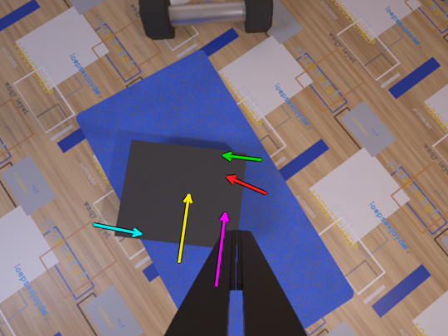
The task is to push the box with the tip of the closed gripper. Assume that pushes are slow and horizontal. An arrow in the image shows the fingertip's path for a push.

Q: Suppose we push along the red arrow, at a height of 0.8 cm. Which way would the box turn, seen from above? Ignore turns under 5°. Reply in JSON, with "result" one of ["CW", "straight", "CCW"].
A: {"result": "CCW"}
